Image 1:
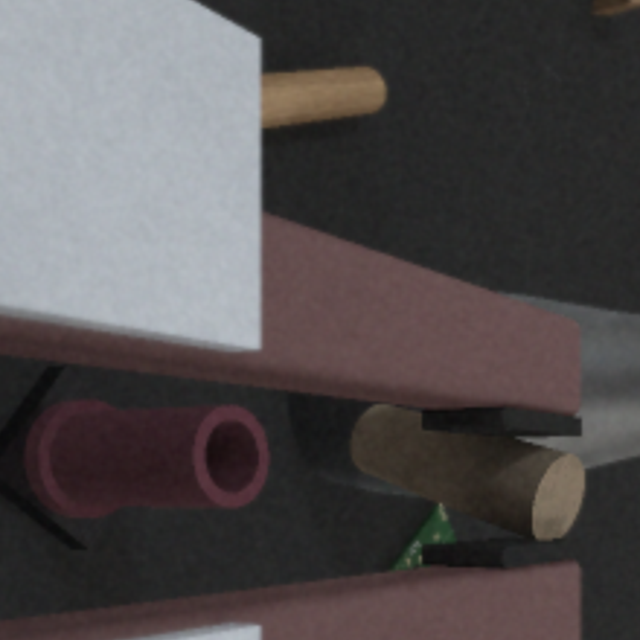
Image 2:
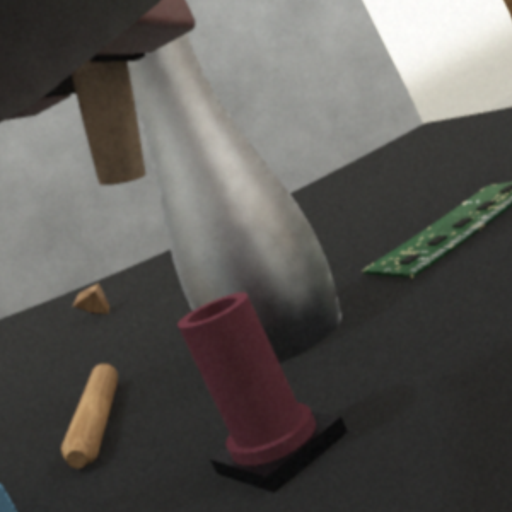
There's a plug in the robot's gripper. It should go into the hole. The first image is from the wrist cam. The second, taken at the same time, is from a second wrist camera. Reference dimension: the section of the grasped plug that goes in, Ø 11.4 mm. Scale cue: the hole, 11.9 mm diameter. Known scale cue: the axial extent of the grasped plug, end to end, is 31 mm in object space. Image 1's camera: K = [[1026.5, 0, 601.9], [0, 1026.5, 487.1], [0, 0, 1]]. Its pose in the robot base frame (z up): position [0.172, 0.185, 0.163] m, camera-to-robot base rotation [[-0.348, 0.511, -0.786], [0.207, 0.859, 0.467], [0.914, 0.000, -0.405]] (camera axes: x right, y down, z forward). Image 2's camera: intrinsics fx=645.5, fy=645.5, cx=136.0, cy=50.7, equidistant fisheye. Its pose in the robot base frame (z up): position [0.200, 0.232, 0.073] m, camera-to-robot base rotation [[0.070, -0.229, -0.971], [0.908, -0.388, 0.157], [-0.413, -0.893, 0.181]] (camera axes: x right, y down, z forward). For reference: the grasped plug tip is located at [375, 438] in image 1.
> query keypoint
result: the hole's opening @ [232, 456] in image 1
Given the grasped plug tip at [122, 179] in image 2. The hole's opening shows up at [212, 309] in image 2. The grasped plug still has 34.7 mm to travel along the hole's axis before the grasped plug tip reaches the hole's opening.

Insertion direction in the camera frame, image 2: [0.41, 0.89, -0.18]

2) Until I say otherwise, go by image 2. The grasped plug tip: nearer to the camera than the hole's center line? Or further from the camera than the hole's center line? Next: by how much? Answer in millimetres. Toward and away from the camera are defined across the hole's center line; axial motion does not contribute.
7.2 mm nearer

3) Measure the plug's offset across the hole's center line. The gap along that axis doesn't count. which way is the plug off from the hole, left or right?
left

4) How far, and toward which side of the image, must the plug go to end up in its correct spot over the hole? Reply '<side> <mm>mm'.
right 5.6mm
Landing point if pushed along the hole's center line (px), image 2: [191, 328]

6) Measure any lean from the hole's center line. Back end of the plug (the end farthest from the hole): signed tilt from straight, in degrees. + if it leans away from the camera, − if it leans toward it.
-10.5°

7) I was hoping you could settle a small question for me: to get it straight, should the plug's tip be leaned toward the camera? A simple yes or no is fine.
Yes
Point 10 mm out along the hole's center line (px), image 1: [281, 455]
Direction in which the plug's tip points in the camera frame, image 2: [0.20, 0.98, -0.02]
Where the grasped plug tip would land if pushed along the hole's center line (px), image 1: [190, 442]
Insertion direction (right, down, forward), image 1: [-0.91, 0.00, 0.41]
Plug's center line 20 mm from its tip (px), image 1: [489, 476]

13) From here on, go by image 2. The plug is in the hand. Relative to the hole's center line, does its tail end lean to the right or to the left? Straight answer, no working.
Right

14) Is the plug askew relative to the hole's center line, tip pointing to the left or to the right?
Left

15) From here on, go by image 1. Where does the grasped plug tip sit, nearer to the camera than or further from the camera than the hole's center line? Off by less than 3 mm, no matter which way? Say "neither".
Nearer

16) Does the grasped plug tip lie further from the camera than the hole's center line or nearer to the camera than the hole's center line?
Nearer

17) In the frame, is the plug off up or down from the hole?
up

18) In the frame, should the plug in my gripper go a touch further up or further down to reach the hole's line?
down
